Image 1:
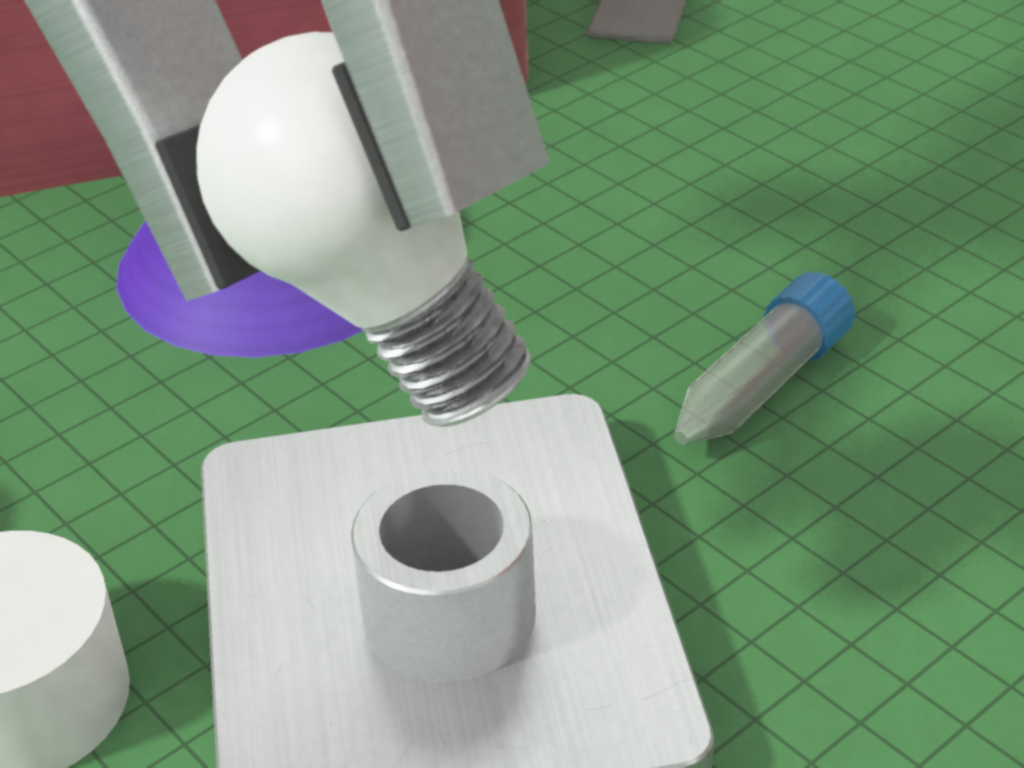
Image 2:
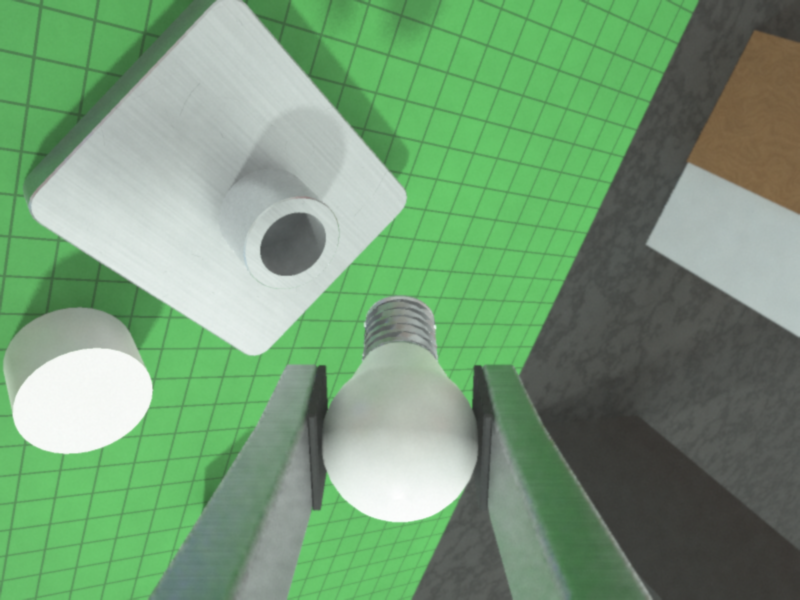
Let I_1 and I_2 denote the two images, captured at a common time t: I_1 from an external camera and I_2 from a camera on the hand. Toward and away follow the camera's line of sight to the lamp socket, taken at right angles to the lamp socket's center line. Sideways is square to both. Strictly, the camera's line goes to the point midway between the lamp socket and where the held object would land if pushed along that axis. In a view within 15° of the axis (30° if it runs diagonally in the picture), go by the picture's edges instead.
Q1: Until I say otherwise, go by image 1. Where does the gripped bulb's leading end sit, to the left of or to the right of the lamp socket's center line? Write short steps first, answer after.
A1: Leading end at (479, 388), lamp socket at (441, 526)
Gap along the axis ≈ 35.0 mm
Pushed straight in, it lands at (491, 576)
Its miss has a component of 45.9 px to the right
Scale that way ≈ 6.86 px/mm
Offset = 45.9 / 6.86 = 6.7 mm
So: right
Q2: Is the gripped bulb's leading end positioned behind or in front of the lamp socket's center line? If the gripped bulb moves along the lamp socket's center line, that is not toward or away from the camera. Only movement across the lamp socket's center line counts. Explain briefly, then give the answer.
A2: Image 1: leading end at (479, 388), lamp socket at (441, 526)
Image 2: leading end at (399, 320), lamp socket at (293, 244)
Let g be the gap along the axis, d the offset away from image 1's camera, and s the offset to the right in image 1
s ≈ 6.7 mm
In image 1 it looks 17.5 mm out along the axis: 0.72 g + 0.69 d - 0.01 s = 17.5
In image 2 it looks 29.8 mm out along the axis: 0.6 g - 0.8 d = 29.8
Solving: g = 35.0 mm, d = -11.0 mm
So: in front
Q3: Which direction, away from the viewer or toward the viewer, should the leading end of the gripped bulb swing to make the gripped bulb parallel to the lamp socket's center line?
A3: away
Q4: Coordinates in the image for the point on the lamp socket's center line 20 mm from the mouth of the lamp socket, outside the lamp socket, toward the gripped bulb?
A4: (432, 424)
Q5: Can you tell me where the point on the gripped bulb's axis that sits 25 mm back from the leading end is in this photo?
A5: (375, 235)
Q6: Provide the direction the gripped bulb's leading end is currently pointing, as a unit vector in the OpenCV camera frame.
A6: [0.51, 0.76, 0.39]
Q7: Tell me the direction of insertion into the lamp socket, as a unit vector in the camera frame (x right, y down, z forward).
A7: [0.04, 0.77, 0.63]
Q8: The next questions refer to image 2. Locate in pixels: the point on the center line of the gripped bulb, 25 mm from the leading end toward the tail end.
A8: (399, 398)
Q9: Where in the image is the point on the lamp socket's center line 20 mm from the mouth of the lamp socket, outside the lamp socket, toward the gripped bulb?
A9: (327, 282)
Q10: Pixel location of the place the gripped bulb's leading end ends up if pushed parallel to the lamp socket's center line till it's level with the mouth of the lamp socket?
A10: (334, 252)
